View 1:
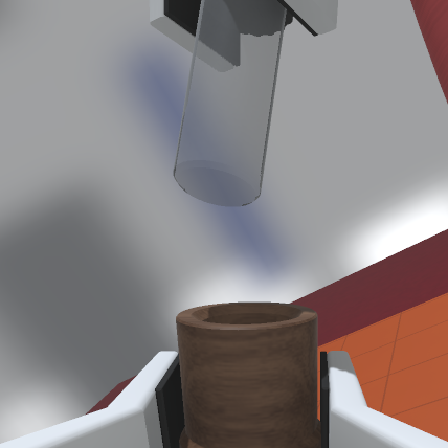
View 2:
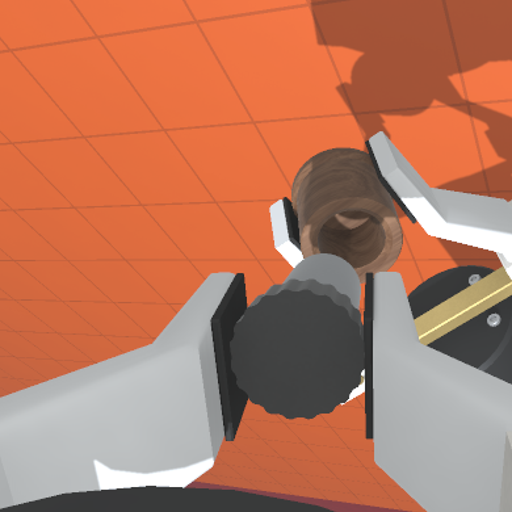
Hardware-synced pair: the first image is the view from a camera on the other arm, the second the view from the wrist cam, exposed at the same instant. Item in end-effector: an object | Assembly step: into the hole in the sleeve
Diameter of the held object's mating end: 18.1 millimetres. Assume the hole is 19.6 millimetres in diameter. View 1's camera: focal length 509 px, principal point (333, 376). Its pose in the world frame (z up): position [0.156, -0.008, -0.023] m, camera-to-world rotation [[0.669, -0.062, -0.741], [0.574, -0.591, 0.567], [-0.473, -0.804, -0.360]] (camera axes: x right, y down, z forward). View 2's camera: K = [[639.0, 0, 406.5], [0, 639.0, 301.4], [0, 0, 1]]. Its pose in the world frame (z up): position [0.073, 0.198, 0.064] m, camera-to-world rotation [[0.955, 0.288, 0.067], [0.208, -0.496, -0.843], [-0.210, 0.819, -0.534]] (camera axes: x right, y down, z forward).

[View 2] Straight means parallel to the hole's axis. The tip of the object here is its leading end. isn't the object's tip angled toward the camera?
no

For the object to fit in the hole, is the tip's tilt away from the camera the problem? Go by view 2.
Yes

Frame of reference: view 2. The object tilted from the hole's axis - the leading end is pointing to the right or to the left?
Right

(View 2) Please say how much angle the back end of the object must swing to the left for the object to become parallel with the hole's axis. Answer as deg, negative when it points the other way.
-5

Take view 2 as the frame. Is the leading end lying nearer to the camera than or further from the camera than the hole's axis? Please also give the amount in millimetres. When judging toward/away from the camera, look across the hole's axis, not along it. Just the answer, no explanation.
4.1 mm nearer

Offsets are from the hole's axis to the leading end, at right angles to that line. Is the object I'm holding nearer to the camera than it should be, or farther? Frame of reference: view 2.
It's nearer than it should be.
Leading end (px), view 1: (216, 188)
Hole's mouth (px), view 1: (247, 312)
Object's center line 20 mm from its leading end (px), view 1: (230, 101)
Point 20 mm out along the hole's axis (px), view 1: (243, 212)
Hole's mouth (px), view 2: (352, 243)
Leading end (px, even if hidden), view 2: (324, 289)
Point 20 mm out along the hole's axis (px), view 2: (361, 284)
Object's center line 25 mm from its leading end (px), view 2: (314, 313)
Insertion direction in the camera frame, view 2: [-0.18, -0.60, 0.78]
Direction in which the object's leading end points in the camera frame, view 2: [-0.05, -0.22, 0.97]
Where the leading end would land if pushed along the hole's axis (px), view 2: (317, 236)
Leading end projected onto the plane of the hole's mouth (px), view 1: (223, 306)
